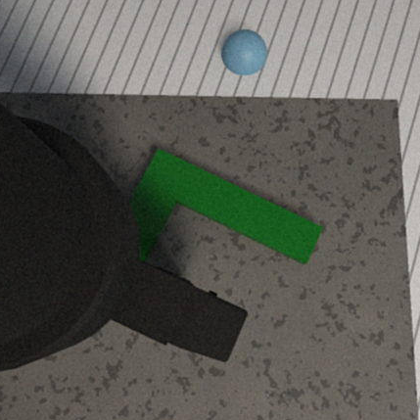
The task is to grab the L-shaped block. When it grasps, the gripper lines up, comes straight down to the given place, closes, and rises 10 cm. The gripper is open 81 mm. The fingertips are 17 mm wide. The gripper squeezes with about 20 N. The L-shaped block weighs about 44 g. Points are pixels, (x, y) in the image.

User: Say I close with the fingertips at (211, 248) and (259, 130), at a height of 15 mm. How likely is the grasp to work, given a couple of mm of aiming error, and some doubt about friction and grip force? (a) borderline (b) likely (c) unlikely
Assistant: c
